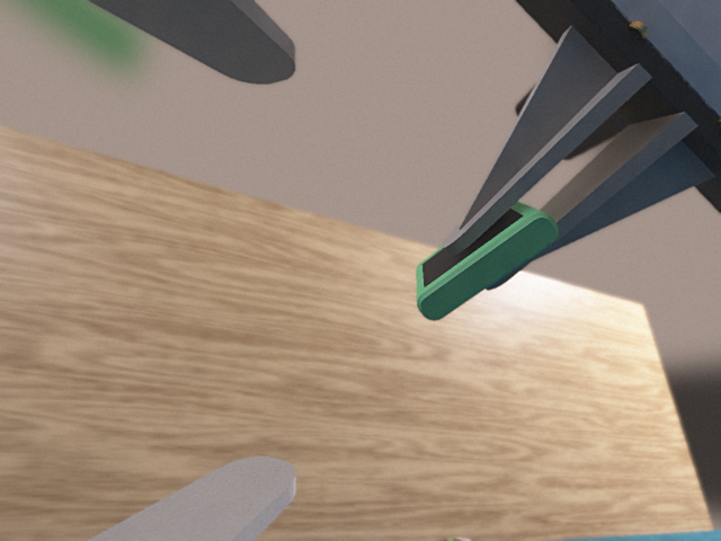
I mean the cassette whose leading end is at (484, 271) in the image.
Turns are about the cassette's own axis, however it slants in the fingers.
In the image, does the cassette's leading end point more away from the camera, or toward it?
toward
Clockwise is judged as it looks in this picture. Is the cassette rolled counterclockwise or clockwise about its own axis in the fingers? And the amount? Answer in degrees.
7.3° clockwise
